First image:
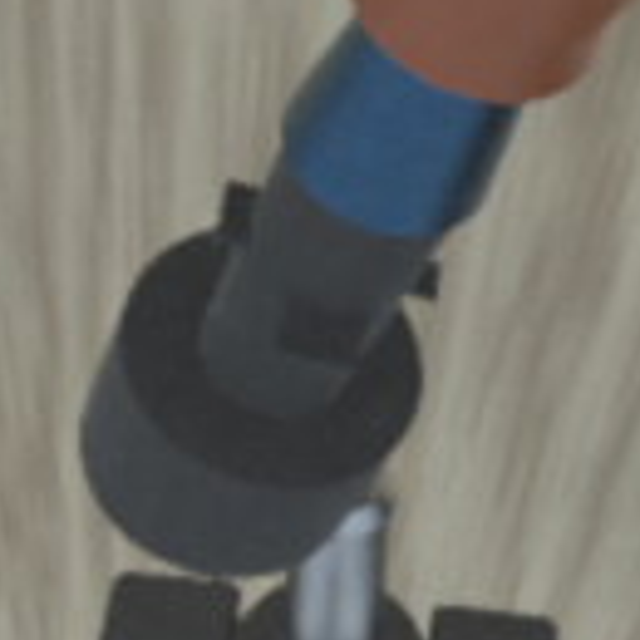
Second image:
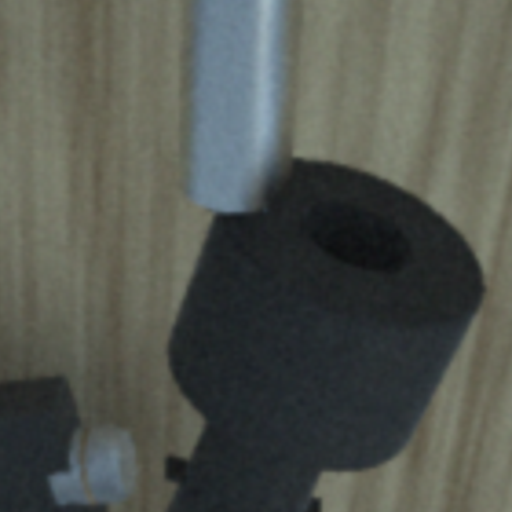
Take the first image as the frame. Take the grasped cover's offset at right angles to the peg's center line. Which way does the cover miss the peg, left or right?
left
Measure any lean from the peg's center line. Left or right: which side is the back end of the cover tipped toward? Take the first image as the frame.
Right
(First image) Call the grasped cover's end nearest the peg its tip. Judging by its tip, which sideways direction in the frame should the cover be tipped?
Right
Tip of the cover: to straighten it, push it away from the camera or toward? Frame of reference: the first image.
Toward
